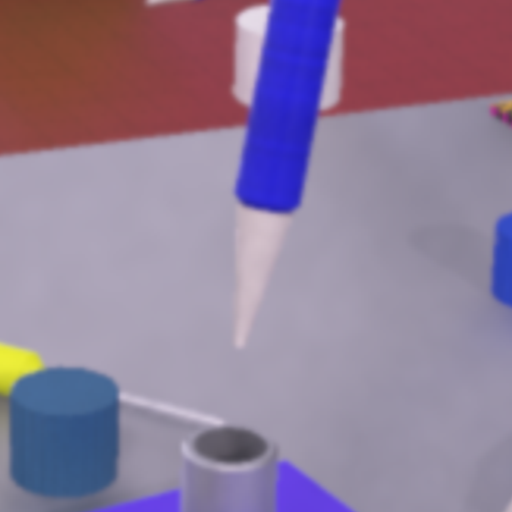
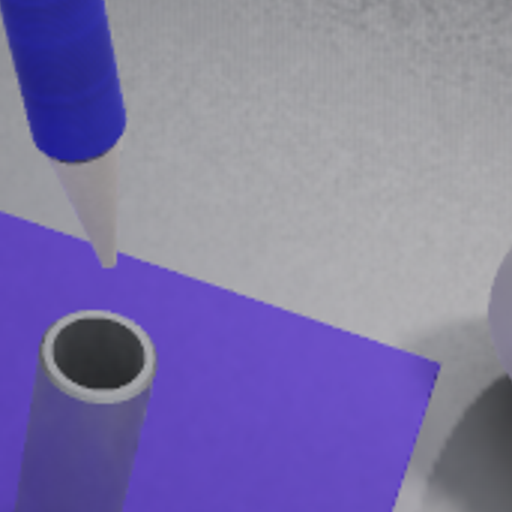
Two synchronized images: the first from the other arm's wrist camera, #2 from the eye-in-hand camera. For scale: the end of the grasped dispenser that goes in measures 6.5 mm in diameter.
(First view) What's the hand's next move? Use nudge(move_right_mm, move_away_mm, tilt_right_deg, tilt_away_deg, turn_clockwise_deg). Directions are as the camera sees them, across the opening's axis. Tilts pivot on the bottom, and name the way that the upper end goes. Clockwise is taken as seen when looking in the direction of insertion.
nudge(-0.6, -0.3, -8, -13, 0)
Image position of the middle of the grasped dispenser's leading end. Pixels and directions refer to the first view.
[239, 345]
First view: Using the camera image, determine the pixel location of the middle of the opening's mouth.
[230, 445]
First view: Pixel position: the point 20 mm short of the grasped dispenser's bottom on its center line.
[272, 173]
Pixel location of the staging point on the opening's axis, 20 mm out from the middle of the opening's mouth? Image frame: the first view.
[236, 285]
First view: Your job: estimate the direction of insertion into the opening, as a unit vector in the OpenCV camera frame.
[-0.03, 0.94, 0.34]
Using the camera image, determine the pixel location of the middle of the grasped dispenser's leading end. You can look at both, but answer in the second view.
[109, 262]
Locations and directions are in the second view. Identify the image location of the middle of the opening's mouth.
[98, 353]
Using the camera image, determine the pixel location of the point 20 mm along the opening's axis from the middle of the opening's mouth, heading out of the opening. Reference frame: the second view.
[127, 205]
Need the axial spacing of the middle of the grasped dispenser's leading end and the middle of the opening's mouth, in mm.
12 mm
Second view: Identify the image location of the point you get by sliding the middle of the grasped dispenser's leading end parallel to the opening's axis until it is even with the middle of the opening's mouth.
[92, 350]
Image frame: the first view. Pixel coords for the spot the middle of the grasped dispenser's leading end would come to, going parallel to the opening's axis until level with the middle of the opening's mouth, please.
[235, 444]
